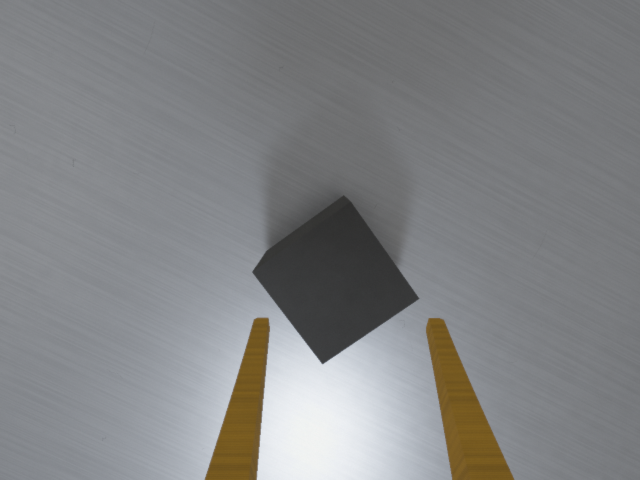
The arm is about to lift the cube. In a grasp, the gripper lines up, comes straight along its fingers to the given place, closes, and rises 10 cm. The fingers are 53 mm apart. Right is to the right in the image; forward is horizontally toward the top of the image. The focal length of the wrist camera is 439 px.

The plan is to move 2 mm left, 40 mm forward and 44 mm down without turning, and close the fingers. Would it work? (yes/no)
no

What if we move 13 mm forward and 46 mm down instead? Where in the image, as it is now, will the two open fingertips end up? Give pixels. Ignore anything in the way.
(280, 257) and (402, 258)

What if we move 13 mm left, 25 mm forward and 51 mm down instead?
(251, 228) and (371, 229)
